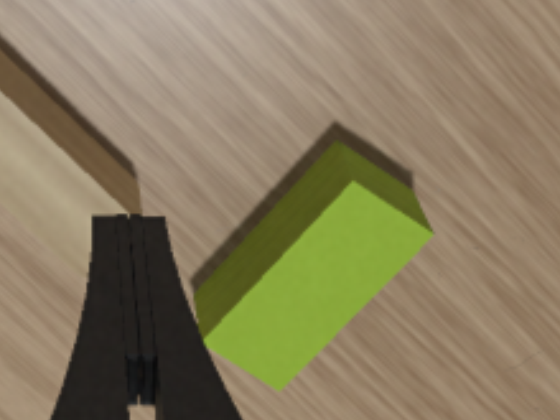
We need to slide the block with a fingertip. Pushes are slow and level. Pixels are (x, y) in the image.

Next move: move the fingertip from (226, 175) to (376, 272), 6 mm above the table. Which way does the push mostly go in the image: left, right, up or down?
right

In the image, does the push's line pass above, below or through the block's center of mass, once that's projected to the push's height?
Above it

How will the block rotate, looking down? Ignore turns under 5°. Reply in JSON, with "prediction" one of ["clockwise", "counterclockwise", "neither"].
{"prediction": "clockwise"}
